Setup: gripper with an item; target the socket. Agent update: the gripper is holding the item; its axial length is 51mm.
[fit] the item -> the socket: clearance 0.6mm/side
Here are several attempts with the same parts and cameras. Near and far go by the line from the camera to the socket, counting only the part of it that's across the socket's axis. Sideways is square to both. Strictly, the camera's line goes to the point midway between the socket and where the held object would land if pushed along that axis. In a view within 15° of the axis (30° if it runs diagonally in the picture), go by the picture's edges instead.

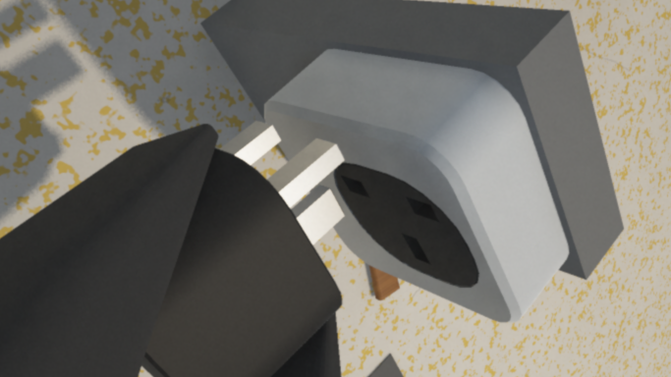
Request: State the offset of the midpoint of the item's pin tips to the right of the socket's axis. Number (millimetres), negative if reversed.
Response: -21.6
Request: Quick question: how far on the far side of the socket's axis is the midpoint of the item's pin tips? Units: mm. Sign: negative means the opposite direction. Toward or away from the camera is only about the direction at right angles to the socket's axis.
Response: -2.5
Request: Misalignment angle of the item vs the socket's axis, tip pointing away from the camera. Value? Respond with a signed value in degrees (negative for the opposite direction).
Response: 2
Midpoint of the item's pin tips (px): [319, 173]
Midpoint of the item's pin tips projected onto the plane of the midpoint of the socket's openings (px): [336, 156]
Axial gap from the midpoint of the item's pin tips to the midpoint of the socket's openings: 5.7 mm

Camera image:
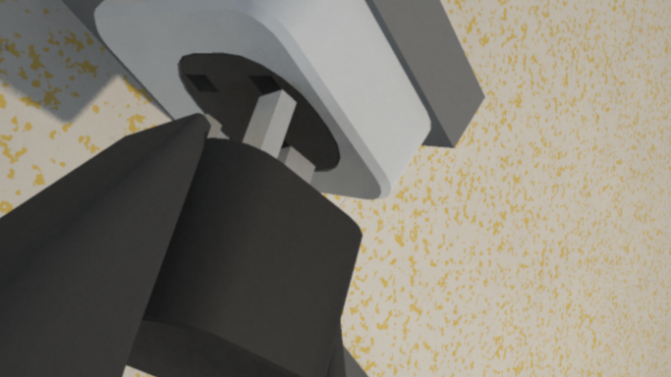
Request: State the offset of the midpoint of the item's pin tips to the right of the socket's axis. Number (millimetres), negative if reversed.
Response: 5.1
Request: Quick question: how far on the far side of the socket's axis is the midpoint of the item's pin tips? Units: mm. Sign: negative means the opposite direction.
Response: -8.4
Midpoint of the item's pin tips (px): [273, 136]
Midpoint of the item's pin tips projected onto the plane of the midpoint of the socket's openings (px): [288, 118]
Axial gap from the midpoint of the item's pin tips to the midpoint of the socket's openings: 5.7 mm

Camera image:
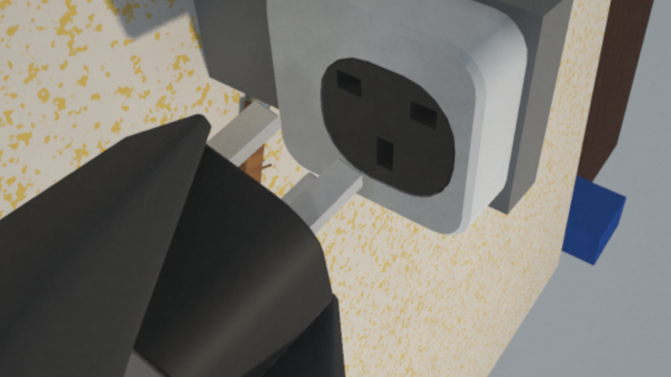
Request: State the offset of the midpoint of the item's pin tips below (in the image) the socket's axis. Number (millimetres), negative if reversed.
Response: -3.7
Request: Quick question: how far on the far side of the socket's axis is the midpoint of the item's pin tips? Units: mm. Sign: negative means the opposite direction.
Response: -9.1
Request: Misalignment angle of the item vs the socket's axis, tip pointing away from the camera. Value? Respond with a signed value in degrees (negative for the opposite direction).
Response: -15
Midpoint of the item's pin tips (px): [315, 166]
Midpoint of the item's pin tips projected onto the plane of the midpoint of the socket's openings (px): [394, 103]
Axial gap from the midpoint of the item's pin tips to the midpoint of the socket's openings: 30.1 mm

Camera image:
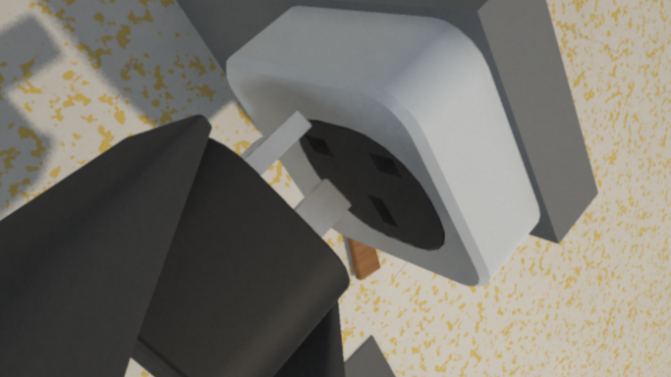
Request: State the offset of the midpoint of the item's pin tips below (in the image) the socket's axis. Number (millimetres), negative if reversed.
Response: -11.7
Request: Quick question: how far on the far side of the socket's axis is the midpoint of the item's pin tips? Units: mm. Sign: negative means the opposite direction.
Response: 1.3
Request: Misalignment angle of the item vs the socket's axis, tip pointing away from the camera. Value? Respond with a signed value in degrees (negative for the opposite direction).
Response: 4
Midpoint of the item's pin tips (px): [312, 167]
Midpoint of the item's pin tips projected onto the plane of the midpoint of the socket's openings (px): [329, 151]
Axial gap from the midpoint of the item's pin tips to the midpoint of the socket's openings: 5.4 mm

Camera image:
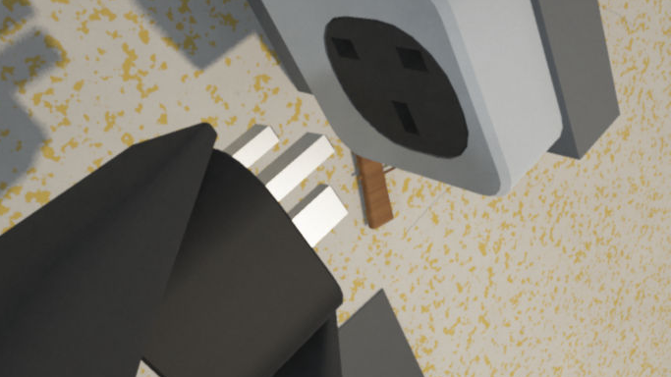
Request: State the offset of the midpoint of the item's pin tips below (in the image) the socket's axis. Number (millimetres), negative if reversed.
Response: 2.0
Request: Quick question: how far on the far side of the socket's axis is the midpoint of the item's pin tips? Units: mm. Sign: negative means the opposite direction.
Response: 5.2
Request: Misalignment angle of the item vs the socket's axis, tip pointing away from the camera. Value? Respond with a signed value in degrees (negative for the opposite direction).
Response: 0
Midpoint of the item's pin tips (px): [318, 170]
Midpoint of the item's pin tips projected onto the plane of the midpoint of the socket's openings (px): [391, 104]
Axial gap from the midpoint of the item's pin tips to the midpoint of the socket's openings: 23.9 mm

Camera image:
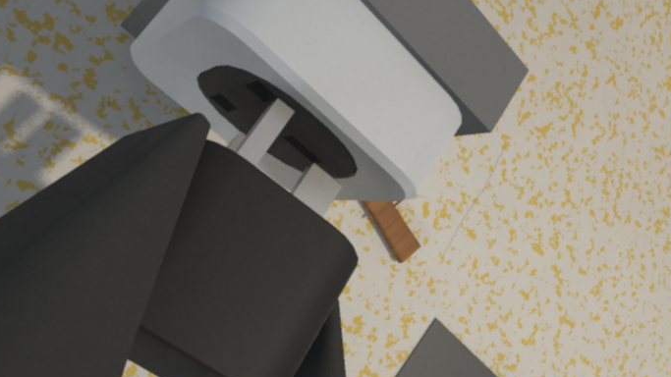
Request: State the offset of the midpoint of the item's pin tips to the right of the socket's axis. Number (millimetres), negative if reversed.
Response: 6.9
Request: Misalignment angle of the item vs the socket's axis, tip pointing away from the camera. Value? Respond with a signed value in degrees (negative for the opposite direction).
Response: 10
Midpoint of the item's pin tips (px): [298, 153]
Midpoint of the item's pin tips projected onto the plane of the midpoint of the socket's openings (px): [305, 144]
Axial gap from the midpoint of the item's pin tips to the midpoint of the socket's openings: 2.7 mm

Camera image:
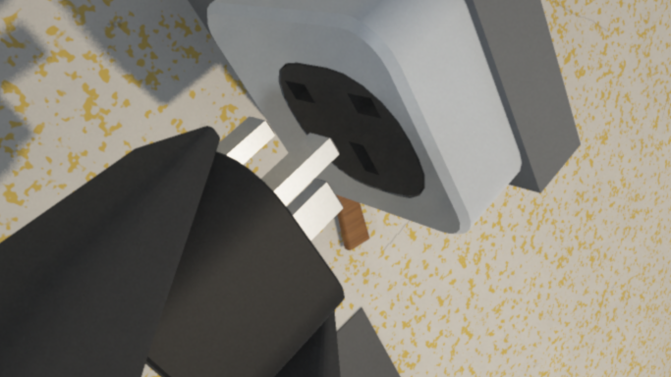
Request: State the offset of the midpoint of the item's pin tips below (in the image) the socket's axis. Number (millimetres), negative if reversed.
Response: 0.0
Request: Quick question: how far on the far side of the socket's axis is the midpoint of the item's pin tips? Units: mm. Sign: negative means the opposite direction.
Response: 0.0
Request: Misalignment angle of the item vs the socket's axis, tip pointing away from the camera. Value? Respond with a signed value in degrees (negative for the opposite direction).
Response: 0
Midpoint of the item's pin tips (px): [315, 166]
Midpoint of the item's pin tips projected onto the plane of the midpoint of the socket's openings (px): [350, 133]
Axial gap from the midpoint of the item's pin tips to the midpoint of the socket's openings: 11.5 mm

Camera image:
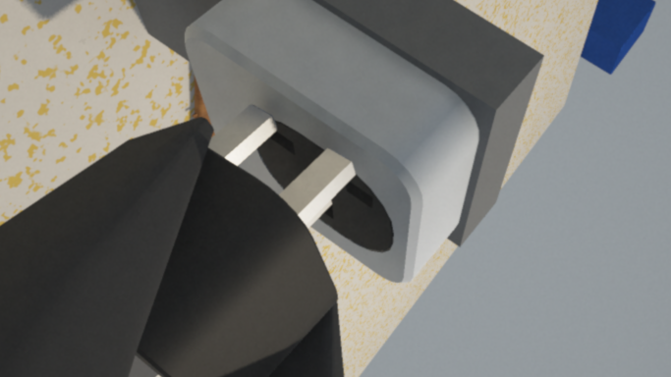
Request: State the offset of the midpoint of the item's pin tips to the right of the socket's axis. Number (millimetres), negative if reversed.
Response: -4.6
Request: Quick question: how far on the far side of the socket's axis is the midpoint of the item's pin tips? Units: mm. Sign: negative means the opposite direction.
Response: -11.2
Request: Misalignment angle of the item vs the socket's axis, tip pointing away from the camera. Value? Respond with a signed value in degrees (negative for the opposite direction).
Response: -1
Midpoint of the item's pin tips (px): [314, 166]
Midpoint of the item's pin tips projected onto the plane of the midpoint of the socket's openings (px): [320, 161]
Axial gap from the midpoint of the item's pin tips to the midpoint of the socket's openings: 1.8 mm
